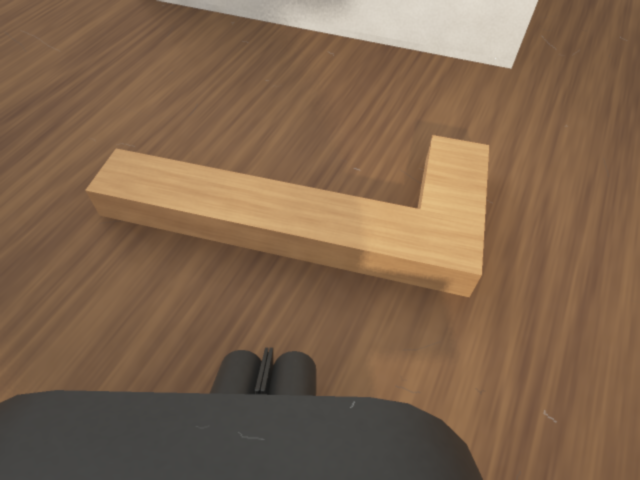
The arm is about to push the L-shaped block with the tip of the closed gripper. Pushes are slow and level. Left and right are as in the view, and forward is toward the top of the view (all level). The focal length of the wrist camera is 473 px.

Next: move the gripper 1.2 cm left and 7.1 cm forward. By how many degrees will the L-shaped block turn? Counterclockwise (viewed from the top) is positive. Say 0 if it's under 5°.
-33
